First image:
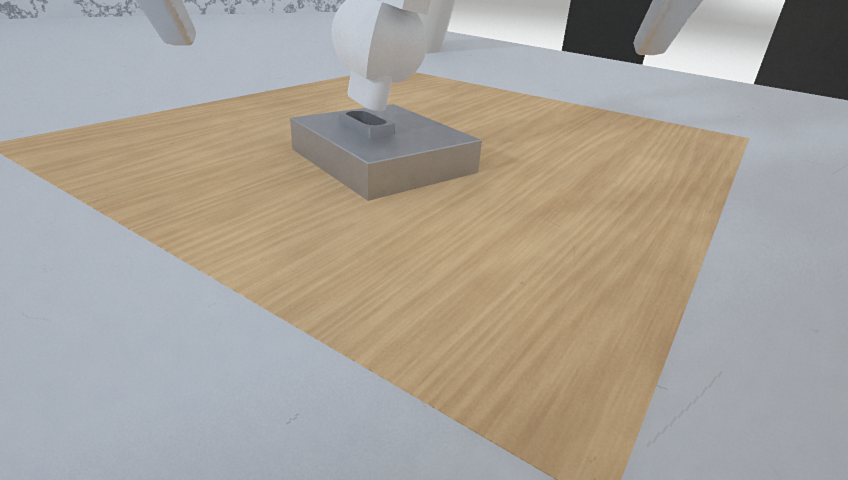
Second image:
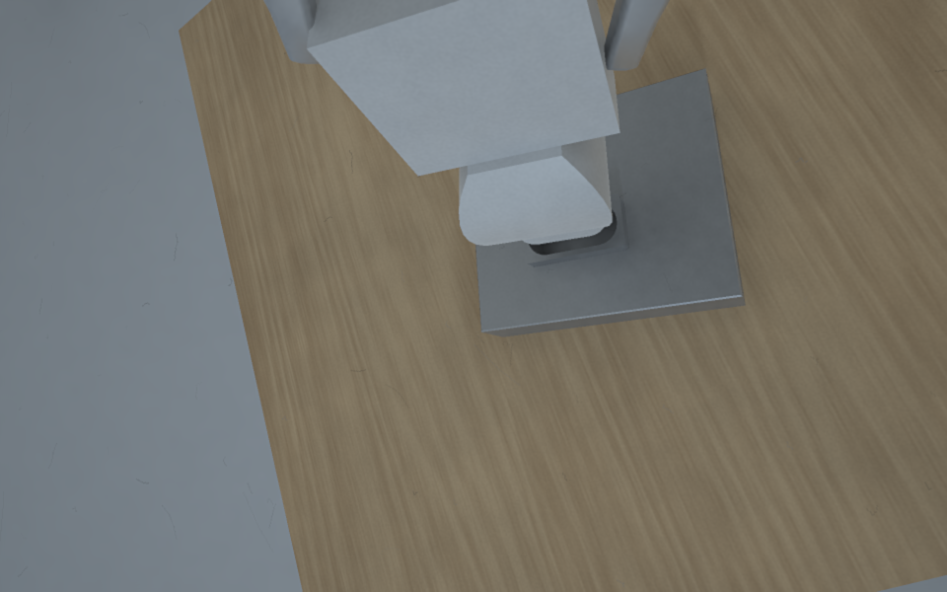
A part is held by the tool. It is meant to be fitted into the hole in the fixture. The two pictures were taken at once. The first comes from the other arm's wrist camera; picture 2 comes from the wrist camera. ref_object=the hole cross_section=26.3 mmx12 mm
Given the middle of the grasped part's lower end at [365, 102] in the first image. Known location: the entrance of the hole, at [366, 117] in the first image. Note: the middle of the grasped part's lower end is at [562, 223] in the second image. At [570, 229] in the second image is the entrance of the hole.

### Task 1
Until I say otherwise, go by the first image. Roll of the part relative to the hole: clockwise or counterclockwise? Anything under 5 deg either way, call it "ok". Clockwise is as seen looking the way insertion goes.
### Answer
ok
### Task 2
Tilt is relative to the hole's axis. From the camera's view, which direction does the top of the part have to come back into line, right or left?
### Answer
Left
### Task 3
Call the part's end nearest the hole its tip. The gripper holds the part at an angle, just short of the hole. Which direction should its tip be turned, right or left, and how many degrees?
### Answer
Right, 11 degrees
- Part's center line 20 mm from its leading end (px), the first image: [374, 60]
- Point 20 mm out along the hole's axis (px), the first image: [366, 75]
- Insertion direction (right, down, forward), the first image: [-0.06, 0.87, 0.49]
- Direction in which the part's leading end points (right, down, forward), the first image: [-0.25, 0.85, 0.46]
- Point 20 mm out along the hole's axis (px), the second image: [546, 209]
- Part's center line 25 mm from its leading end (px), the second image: [538, 177]
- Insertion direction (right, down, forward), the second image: [0.45, 0.15, 0.88]
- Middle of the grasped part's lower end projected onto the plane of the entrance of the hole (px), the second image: [570, 229]
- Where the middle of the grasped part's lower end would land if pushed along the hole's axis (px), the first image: [365, 117]
